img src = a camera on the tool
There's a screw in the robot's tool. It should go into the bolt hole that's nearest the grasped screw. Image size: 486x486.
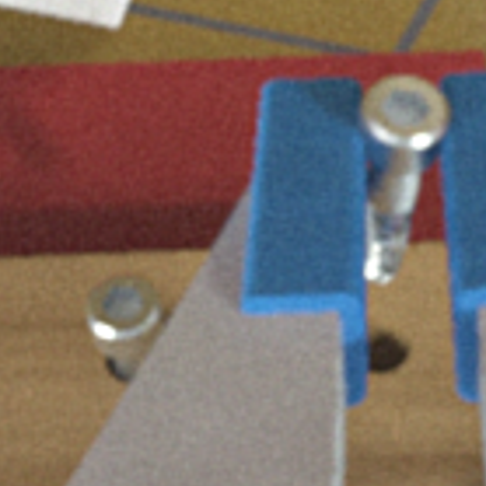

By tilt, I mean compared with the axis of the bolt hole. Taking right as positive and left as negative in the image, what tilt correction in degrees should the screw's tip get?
8°
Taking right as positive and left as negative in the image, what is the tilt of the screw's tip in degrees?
-8°
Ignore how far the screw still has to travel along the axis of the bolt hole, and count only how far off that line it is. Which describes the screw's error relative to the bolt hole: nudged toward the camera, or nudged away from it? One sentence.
It's nudged toward the camera.
